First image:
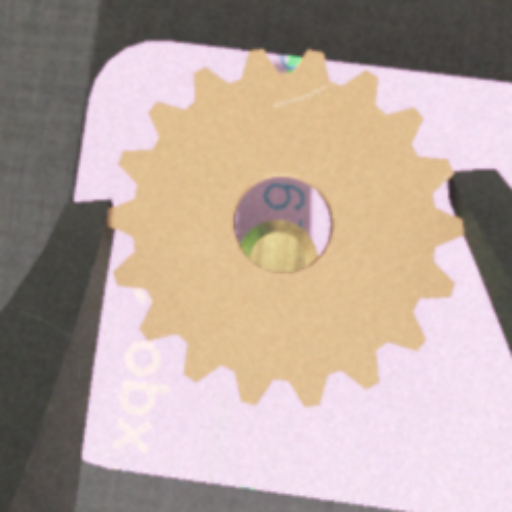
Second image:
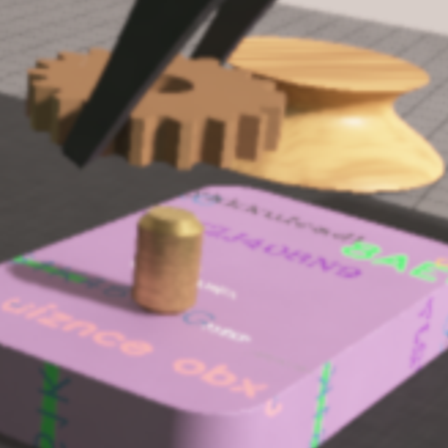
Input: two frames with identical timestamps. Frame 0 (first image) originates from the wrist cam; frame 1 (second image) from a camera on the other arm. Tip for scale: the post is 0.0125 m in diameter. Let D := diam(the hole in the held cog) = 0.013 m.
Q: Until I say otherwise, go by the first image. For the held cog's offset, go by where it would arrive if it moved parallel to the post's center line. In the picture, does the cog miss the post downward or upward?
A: It misses upward in the picture.
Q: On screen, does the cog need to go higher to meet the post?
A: No
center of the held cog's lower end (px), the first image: [282, 224]
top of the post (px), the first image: [278, 261]
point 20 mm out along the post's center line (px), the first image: [285, 261]
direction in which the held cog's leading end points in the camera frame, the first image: [0.07, 0.21, 0.98]
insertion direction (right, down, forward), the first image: [0.03, 0.22, 0.98]
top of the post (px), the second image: [172, 213]
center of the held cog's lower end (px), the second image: [154, 126]
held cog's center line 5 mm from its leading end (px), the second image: [157, 99]
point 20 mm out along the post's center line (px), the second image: [182, 106]
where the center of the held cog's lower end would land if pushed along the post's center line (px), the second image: [147, 207]
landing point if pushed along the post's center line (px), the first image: [277, 227]
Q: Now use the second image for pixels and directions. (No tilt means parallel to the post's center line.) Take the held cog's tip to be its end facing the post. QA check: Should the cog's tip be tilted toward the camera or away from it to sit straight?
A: The tip should be tilted 2° toward the camera.
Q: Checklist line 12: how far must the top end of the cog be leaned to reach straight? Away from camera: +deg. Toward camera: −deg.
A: 2°
